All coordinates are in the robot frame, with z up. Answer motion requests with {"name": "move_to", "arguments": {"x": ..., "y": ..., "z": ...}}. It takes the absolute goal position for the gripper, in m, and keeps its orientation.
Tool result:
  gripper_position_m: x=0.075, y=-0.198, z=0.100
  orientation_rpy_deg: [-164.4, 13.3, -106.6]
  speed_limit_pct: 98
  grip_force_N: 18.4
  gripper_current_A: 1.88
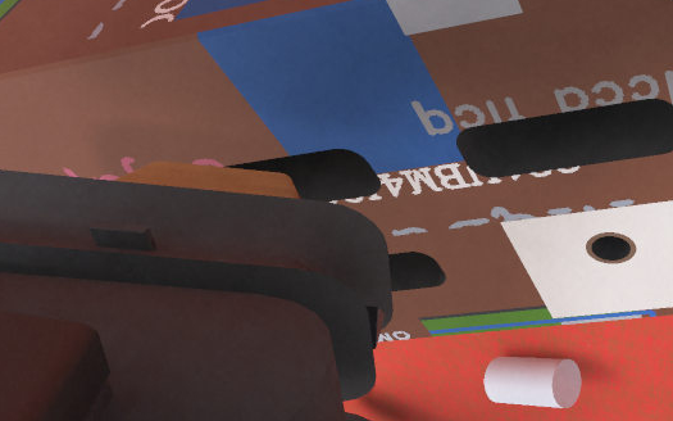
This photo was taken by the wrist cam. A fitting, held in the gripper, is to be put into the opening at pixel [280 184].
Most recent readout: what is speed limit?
98%
